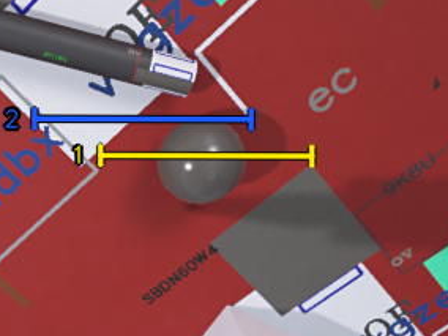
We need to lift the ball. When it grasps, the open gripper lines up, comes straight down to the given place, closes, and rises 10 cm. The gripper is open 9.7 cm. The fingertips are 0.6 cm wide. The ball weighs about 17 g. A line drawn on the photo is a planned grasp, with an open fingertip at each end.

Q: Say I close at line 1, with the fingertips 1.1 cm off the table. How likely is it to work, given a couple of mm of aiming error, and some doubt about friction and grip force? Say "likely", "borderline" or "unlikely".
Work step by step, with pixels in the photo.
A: Open fingertips: (100, 155) and (311, 156)
Way in: clear.
The fingers overlap it by 2.7 cm from their tips.
Width at the pads: 3.7 cm
Once gripped, the pads press on it head-on.
Weight: about 17 g
Center of mass: (200, 161), 0.1 cm horizontally from the middle of where it's gripped
The pads can hold that.
Answer: likely
